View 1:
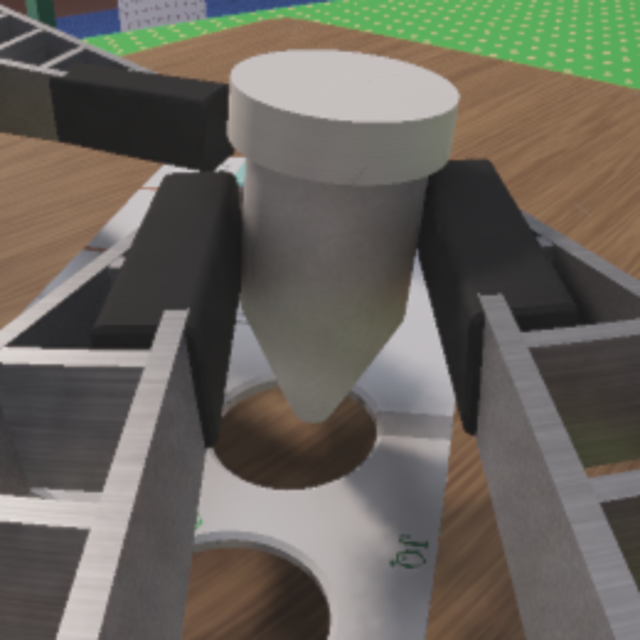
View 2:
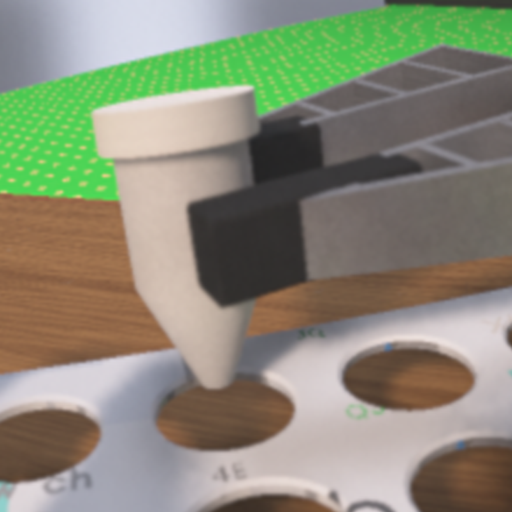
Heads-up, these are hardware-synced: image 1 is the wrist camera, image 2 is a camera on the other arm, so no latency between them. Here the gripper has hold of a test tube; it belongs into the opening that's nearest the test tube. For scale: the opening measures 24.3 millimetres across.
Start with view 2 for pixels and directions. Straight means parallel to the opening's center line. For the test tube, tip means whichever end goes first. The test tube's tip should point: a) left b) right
a

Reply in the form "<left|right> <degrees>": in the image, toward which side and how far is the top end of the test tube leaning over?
left 2

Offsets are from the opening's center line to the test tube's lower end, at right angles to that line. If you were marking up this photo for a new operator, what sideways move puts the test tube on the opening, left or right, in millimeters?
Right, 0.6 mm

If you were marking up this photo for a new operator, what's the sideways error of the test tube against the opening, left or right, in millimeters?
Left, 0.6 mm

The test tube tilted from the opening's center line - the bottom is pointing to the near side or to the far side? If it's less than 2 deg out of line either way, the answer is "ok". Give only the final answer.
Near side

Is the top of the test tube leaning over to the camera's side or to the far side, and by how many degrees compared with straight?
To the far side, 7 degrees.

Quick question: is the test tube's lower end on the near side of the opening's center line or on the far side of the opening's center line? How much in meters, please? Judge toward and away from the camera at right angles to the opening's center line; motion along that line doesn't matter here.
0.0028 m to the far side
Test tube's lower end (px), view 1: (311, 410)
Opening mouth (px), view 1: (293, 425)
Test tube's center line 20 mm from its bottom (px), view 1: (323, 295)
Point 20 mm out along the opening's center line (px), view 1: (282, 314)
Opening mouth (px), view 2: (224, 405)
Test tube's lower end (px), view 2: (217, 381)
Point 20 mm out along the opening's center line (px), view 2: (211, 302)
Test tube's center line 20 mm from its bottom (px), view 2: (199, 272)
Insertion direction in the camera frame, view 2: [0.07, 0.93, 0.35]
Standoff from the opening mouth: 0.0032 m
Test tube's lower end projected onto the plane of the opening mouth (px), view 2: (219, 397)
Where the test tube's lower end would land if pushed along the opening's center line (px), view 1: (313, 426)

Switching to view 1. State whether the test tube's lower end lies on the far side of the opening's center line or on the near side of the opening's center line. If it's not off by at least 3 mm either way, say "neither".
neither
